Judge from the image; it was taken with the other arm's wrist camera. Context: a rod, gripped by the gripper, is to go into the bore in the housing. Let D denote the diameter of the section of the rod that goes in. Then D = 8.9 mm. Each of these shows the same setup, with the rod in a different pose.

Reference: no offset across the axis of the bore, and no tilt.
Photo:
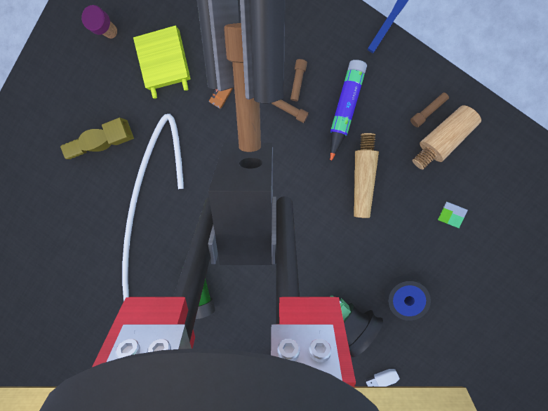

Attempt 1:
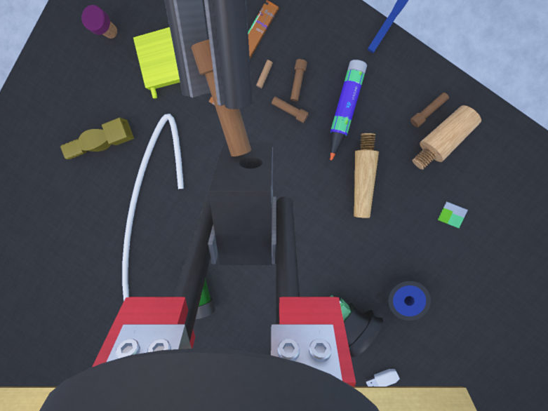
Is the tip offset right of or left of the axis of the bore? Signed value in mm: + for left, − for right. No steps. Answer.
4
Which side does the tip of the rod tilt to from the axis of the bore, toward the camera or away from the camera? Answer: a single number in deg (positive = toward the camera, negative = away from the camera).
13
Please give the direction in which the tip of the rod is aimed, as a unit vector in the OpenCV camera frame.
[0.25, 0.88, 0.41]

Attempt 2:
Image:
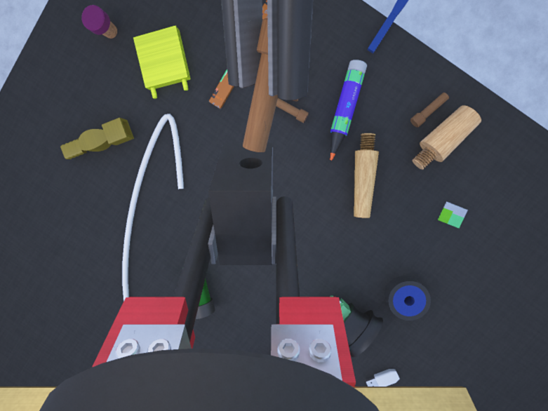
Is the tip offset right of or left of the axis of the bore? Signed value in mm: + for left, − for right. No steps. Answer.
-2
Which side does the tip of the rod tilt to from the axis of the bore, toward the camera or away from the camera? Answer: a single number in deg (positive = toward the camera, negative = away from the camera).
11
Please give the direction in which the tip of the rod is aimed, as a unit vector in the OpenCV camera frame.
[-0.24, 0.88, 0.41]

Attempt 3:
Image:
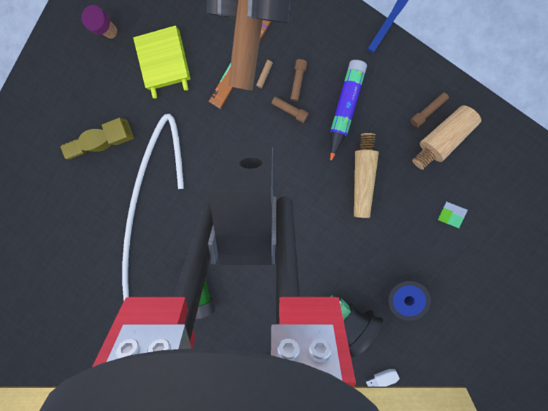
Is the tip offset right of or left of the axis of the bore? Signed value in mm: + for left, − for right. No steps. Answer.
2
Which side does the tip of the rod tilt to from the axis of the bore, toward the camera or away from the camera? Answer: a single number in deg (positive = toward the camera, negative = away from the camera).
14
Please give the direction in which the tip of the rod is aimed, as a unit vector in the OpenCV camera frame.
[-0.18, 0.91, 0.37]

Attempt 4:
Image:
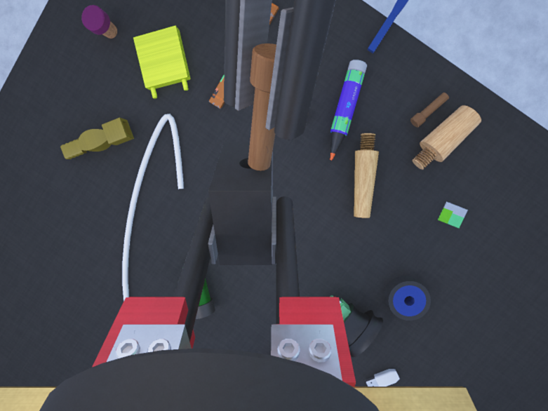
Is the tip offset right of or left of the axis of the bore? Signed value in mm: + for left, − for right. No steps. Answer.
-3
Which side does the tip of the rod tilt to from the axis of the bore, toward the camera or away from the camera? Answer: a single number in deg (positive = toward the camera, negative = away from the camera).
-11
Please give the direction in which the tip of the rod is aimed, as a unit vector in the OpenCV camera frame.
[-0.14, 0.67, 0.73]
